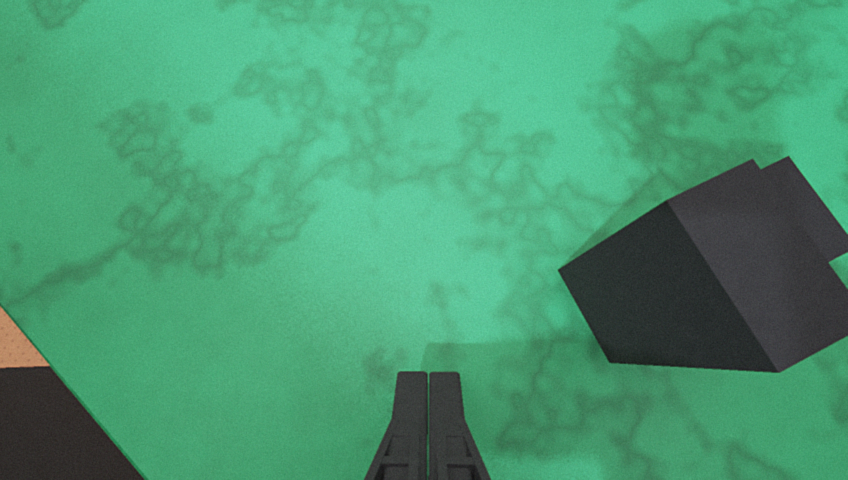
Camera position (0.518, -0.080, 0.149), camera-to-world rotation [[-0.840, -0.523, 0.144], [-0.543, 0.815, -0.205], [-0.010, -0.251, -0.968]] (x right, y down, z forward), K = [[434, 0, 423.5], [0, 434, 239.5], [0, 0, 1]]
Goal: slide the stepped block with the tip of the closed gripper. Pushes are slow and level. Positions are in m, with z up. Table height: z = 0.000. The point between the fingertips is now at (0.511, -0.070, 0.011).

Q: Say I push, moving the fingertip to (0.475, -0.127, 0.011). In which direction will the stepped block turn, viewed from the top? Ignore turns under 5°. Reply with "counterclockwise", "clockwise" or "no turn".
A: no turn

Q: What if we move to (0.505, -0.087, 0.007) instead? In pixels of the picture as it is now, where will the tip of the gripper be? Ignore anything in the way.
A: (473, 354)

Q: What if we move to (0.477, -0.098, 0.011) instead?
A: (573, 375)
